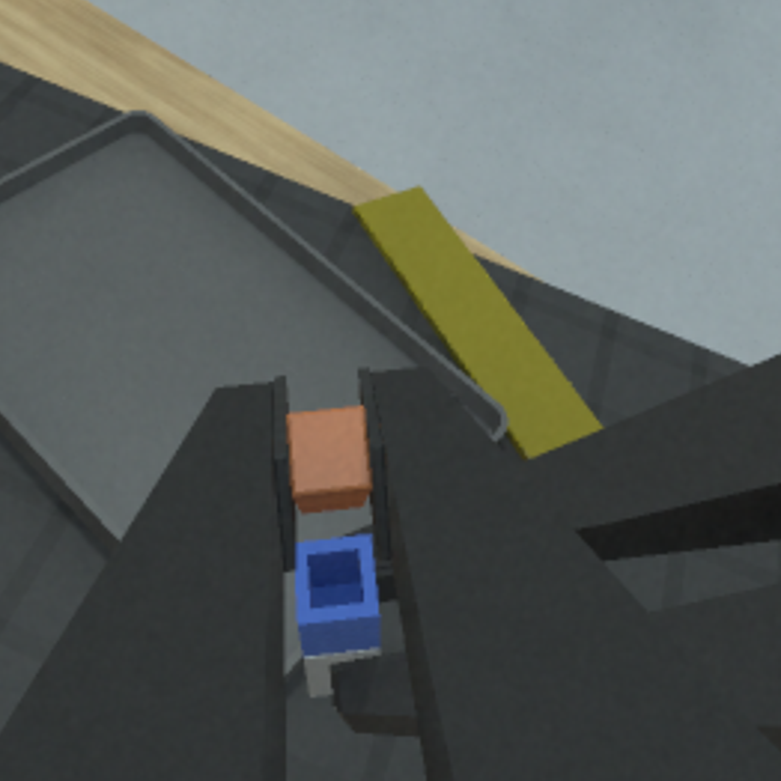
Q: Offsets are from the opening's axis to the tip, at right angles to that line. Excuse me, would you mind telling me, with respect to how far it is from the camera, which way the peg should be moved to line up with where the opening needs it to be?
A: Farther from the camera

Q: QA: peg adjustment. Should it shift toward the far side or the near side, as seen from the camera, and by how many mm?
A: Far side, 1 mm

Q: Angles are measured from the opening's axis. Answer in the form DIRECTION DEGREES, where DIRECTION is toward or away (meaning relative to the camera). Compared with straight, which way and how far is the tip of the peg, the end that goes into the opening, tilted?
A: away 21

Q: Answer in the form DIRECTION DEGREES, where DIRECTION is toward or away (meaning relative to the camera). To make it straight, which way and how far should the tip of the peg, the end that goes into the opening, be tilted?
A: toward 21

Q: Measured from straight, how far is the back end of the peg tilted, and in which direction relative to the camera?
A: 21°, toward the camera
